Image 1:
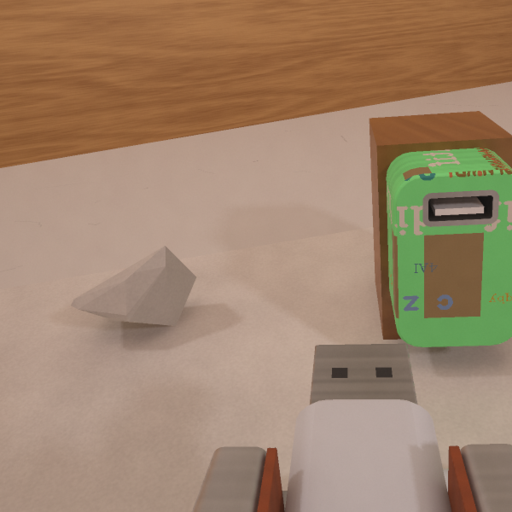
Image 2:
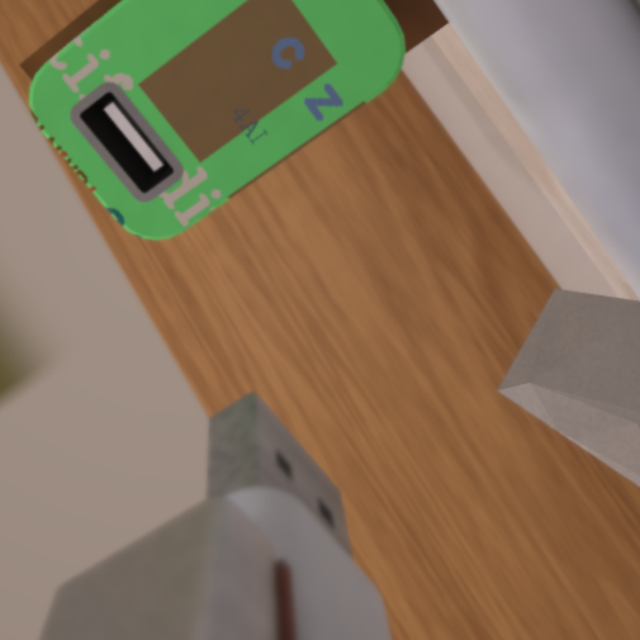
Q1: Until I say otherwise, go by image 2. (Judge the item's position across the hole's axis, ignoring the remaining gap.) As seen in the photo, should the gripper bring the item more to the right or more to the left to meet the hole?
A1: It should bring it more to the left.

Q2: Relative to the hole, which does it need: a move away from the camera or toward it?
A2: toward
